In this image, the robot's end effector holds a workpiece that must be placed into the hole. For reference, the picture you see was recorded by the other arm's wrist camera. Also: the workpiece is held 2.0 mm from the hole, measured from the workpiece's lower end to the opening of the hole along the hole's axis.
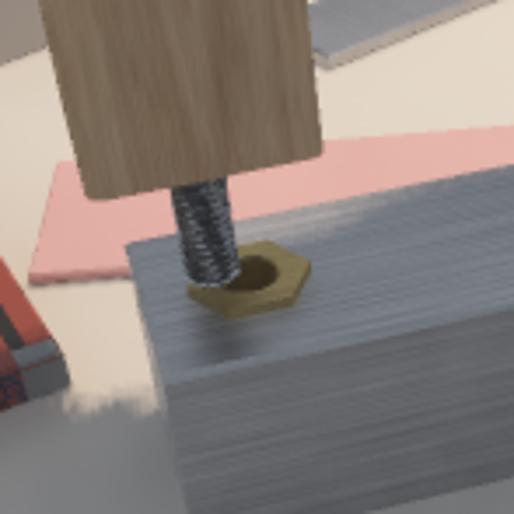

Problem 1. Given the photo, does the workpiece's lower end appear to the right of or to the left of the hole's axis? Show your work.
Leading end at (213, 273), hole at (248, 273)
Gap along the axis ≈ 2.0 mm
Pushed straight in, it lands at (215, 285)
Its miss has a component of 34.8 px to the left
Scale that way ≈ 7.08 px/mm
Offset = 34.8 / 7.08 = 4.9 mm
So: Left
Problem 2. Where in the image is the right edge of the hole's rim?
(278, 269)
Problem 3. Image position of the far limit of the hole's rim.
(245, 257)
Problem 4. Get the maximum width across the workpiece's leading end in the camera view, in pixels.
55
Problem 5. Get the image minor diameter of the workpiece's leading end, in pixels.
30
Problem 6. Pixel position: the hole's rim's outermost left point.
(218, 278)
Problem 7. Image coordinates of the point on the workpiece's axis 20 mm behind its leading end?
(191, 145)
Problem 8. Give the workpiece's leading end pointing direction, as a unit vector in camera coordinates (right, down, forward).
[0.07, 0.75, 0.66]
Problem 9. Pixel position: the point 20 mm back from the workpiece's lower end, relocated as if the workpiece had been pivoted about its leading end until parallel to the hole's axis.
(191, 145)
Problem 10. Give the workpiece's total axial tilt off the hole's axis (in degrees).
0
